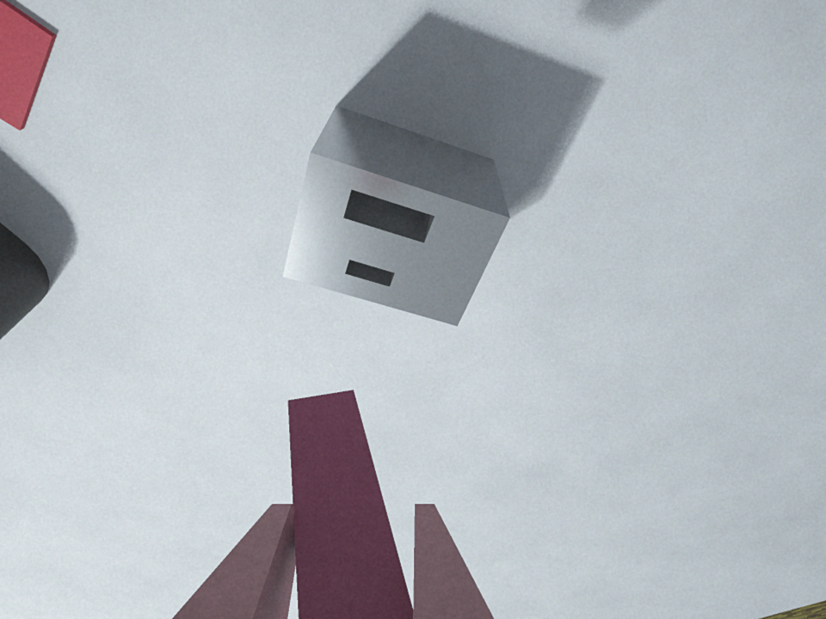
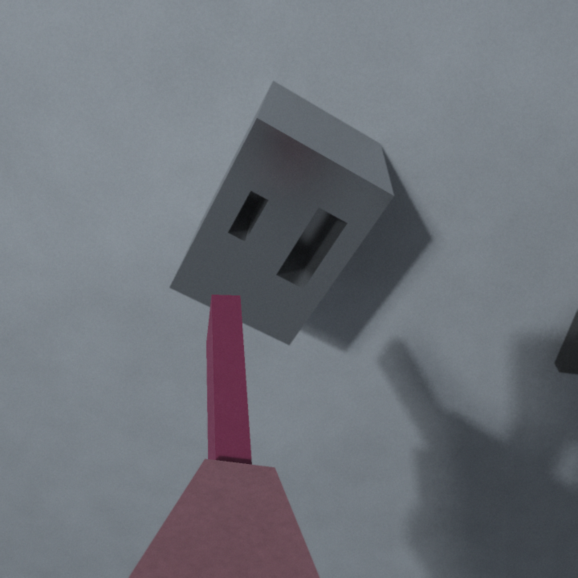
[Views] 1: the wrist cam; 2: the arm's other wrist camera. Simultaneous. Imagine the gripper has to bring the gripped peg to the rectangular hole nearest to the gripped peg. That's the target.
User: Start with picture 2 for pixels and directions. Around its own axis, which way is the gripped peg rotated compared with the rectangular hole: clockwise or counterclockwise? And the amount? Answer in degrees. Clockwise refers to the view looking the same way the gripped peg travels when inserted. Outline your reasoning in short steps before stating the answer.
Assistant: Across its leading end, its midline runs from [208, 319] to [236, 320]
Matched to the rectangular hole, that would run from [209, 316] to [235, 323]
So it's rolled about 19° counterclockwise
Final answer: Counterclockwise, 19 degrees
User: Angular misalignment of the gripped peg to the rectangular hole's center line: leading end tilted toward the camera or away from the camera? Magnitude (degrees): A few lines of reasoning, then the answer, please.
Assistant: If it were straight, the gripped peg would be seen about 36° from end-on
It's seen about 51° from end-on
Its tail end leans 51 - 36 = 15° away from the camera, so its leading end points toward the camera
Final answer: Toward, 15 degrees
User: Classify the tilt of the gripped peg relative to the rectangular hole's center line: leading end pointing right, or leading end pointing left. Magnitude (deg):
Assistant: Left, 14 degrees
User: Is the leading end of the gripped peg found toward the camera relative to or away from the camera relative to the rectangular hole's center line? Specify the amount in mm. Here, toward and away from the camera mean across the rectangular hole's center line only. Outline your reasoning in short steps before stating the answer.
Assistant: Picture 2: leading end at [222, 320], rectangular hole at [247, 216]
Picture 1: leading end at [322, 404], rectangular hole at [369, 273]
Let g be the gap along the axis, d the offset away from picture 2's camera, and s the offset to the right in picture 2
s ≈ 1.0 mm
In picture 2 it looks 16.3 mm out along the axis: 0.42 g + 0.91 d - 0.01 s = 16.3
In picture 1 it looks 25.0 mm out along the axis: 0.54 g - 0.06 d - 0.84 s = 25.0
Solving: g = 47.4 mm, d = -4.0 mm
Final answer: Toward, 4.0 mm
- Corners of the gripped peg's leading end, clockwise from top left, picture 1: [287, 400], [353, 389], [355, 409], [290, 420]
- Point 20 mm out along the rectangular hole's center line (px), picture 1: [361, 320]
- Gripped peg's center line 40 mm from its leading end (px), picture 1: [352, 594]
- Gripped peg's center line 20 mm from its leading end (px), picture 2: [227, 439]
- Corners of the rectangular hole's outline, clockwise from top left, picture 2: [250, 190], [268, 200], [244, 241], [227, 232]
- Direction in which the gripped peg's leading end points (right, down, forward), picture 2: [-0.11, -0.75, 0.65]
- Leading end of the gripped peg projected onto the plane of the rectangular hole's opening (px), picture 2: [256, 201]
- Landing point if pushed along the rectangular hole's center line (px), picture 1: [353, 268]
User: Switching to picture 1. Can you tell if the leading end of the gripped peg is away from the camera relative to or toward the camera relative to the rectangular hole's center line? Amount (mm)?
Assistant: Toward, 0.6 mm
